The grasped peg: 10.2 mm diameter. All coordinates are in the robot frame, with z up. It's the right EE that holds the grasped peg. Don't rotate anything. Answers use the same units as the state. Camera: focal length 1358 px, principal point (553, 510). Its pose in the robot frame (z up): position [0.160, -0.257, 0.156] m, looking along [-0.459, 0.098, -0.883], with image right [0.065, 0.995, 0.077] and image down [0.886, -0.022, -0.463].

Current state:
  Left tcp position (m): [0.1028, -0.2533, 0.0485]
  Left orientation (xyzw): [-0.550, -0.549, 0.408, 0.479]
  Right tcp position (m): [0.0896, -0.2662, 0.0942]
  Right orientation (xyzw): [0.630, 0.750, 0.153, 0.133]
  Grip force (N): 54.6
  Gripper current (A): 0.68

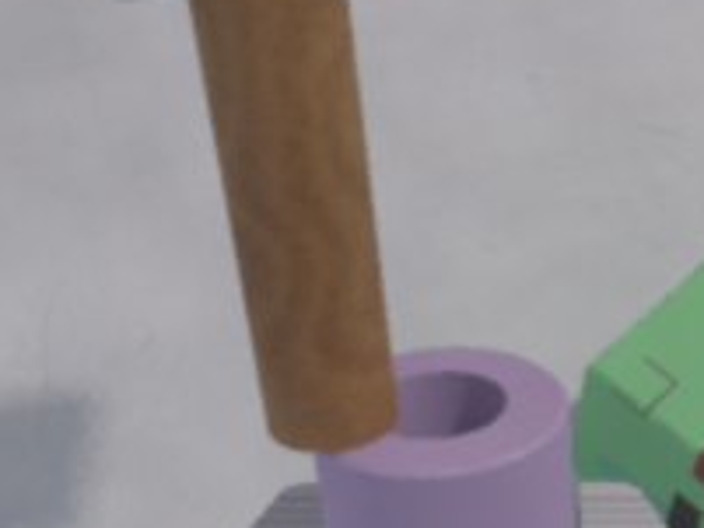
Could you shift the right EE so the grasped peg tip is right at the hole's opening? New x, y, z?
[0.0882, -0.2580, 0.0940]
